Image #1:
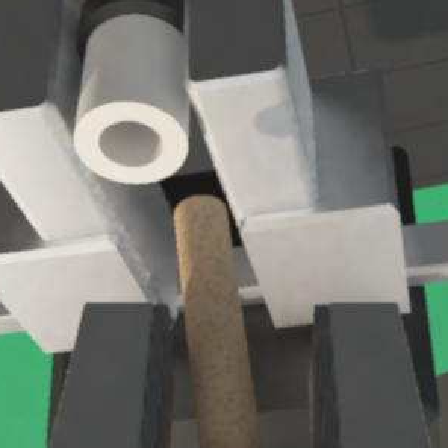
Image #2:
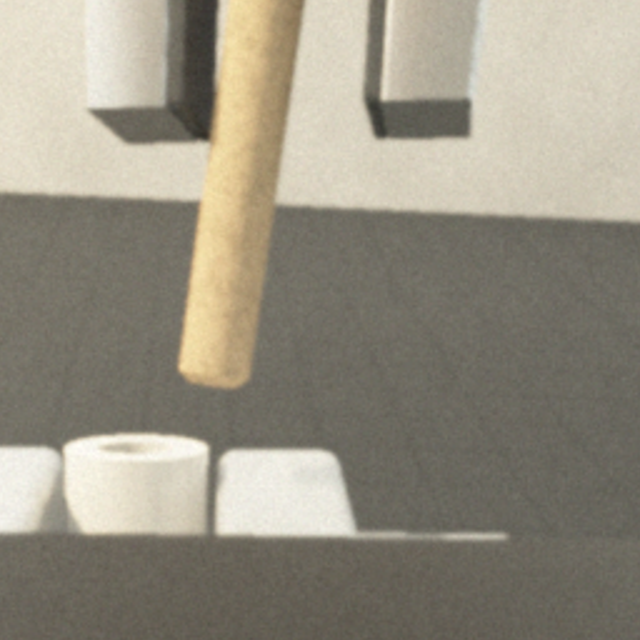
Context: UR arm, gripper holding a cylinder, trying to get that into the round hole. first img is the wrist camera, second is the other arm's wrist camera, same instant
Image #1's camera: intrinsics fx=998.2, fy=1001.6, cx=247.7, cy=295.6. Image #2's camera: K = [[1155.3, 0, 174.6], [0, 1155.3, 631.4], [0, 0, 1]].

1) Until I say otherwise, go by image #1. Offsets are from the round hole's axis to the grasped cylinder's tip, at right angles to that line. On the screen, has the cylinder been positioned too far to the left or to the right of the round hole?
It has been positioned too far to the right.
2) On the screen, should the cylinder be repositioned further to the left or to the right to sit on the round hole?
It should be repositioned further to the left.
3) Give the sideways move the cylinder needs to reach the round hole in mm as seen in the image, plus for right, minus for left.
-9.0 mm
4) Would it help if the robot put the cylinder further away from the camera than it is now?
No
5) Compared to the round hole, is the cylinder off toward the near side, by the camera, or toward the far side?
Toward the far side, 3.1 mm.
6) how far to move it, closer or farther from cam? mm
closer, 3.1 mm
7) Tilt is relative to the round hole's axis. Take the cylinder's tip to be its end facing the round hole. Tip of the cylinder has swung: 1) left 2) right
1
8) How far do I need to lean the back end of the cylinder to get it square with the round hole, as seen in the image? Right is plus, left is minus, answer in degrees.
-7°
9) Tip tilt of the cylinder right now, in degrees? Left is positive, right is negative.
+7°
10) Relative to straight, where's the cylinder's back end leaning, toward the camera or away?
It's leaning toward the camera.
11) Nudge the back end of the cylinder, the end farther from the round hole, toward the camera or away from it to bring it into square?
Away from it
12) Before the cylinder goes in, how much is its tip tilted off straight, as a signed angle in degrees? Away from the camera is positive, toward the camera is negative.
+4°
